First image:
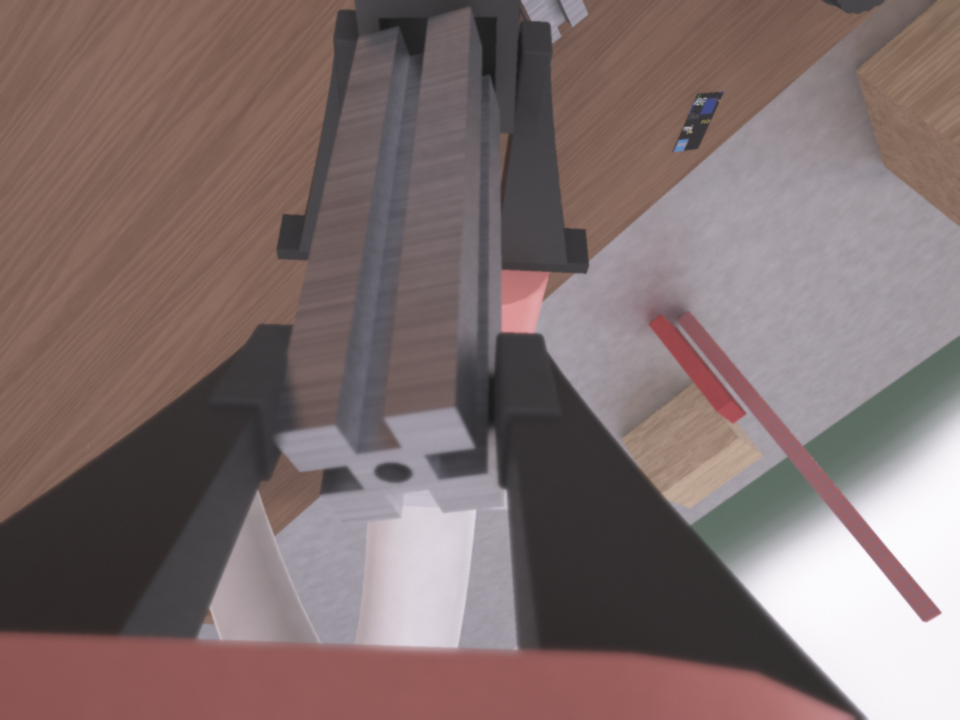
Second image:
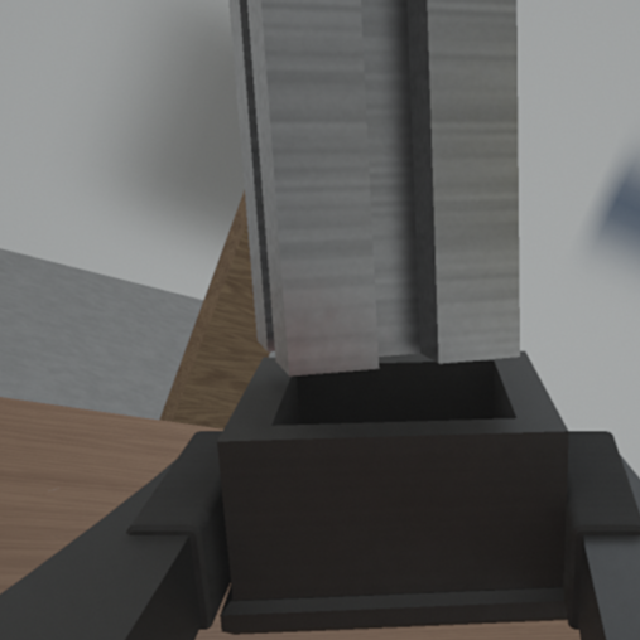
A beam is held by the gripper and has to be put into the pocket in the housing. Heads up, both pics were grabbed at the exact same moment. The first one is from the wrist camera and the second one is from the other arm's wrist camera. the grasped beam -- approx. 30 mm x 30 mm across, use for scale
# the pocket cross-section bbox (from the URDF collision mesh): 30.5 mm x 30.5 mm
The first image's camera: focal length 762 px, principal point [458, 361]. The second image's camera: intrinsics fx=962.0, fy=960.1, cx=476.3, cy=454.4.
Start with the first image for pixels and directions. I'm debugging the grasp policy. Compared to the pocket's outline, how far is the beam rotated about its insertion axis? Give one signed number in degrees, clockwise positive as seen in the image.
-15°
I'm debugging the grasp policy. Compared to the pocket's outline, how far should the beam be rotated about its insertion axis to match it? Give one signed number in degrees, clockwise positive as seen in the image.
15°
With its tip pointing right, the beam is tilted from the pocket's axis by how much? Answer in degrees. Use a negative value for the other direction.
1
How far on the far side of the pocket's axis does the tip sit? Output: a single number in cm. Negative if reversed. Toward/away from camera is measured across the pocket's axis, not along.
-0.2
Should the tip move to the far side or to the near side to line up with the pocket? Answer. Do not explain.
Far side
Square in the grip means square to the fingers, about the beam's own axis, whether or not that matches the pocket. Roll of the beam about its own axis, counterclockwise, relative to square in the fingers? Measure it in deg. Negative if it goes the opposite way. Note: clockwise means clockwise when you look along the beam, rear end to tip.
18
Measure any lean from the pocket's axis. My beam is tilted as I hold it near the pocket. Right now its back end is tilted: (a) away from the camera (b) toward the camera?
b
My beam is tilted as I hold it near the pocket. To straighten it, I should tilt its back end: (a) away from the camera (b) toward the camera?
a
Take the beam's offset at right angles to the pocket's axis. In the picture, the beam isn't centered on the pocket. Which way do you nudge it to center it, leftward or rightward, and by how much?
Rightward, 2 mm
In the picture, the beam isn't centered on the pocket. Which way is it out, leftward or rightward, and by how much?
Leftward, 2 mm
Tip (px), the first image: [431, 75]
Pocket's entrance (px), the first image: [439, 70]
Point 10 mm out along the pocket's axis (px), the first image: [438, 92]
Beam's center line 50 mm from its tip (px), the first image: [420, 192]
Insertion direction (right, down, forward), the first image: [0.02, -0.81, 0.59]
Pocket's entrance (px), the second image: [395, 389]
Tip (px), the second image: [380, 348]
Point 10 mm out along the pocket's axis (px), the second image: [392, 318]
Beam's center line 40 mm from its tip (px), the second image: [365, 39]
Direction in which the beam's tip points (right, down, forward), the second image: [0.02, 0.96, 0.27]
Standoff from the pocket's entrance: 0.5 cm
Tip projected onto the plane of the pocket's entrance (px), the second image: [381, 385]
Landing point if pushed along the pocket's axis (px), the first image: [432, 63]
